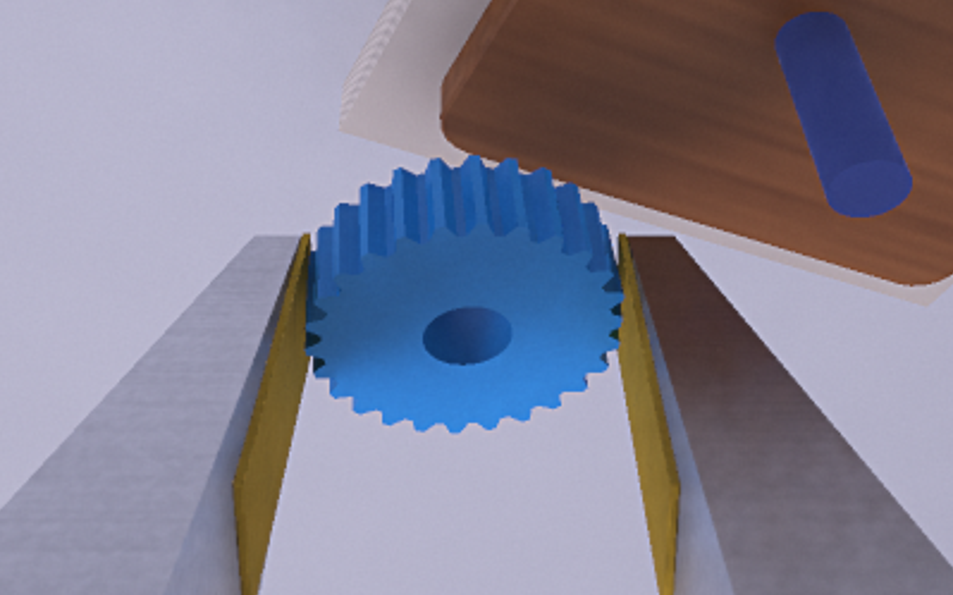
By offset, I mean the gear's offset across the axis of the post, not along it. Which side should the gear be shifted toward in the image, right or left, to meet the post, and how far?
Right, 42.8 mm

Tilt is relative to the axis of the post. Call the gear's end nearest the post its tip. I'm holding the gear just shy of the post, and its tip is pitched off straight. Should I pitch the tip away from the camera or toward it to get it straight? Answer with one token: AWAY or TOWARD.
TOWARD

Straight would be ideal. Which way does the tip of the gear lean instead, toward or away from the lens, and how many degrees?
Away from the lens, 2°

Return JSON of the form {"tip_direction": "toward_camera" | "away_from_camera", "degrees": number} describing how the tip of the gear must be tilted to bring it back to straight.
{"tip_direction": "toward_camera", "degrees": 2}

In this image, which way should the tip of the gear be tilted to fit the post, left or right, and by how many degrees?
Right, 4 degrees

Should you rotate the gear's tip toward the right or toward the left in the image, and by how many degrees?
Toward the right, 4°

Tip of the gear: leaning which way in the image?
Left
